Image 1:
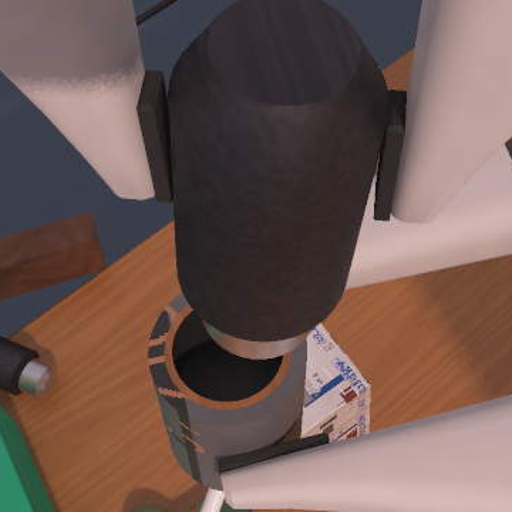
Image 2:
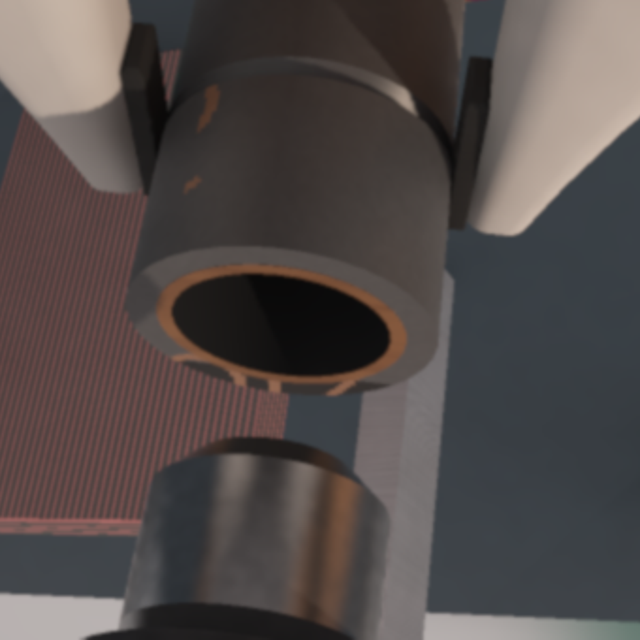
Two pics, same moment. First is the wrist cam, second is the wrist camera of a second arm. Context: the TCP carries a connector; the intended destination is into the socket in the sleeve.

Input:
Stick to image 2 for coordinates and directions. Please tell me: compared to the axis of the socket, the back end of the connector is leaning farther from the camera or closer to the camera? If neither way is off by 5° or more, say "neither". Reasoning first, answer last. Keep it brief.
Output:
If it were straight, the connector would be seen about 70° from end-on
It's seen about 67° from end-on
Its back end leans 70 - 67 = 3° closer to the camera, so its tip points farther from the camera
=> neither
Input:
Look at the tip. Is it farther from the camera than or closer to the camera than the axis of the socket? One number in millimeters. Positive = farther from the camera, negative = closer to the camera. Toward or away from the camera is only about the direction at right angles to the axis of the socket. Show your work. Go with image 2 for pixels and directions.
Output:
Image 2: tip at (274, 474), socket at (280, 328)
Image 1: tip at (258, 312), socket at (228, 348)
Let g be the gap along the axis, d the offset away from image 2's camera, and s the offset to the right in image 2
s ≈ 1.1 mm
In image 2 it looks 9.7 mm out along the axis: 0.89 g + 0.45 d = 9.7
In image 1 it looks 4.6 mm across the axis (right is positive): -1.0 d + 0.05 s = 4.6
Solving: g = 13.2 mm, d = -4.5 mm
=> -4.5
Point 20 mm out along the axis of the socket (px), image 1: (222, 287)
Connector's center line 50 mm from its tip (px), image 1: (281, 78)
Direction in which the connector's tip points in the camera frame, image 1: [-0.08, 0.57, 0.82]
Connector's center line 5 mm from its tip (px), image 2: (263, 545)
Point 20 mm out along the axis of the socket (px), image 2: (239, 593)
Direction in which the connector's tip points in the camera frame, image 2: [0.13, -0.80, 0.59]
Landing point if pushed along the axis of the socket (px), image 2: (299, 302)
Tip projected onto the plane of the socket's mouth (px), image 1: (259, 350)
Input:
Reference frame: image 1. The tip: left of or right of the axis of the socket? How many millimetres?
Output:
Right, 4.6 mm
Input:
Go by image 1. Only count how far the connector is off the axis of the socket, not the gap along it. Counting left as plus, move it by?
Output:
4.6 mm
